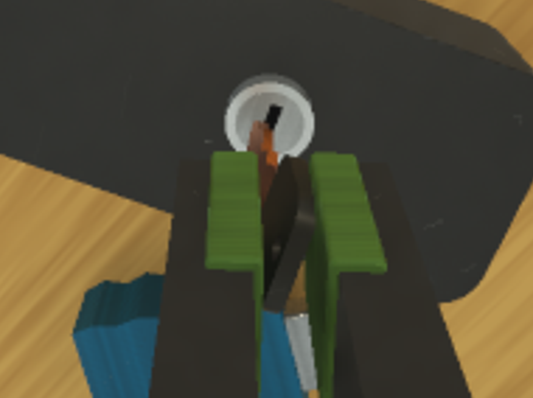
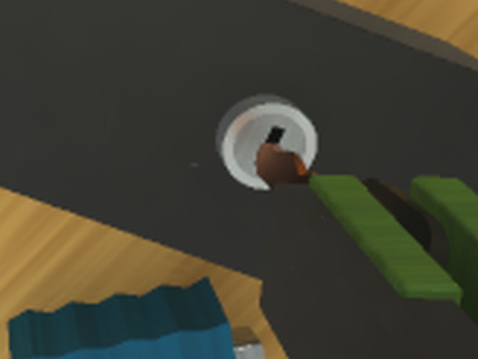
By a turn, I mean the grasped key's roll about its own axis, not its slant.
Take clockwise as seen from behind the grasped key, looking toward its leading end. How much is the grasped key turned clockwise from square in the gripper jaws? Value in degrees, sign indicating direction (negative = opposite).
+18
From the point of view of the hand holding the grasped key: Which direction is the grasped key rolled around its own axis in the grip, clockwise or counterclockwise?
clockwise
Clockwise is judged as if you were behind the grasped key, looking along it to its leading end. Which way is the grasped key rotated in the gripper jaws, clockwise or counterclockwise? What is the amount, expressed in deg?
clockwise, 18°
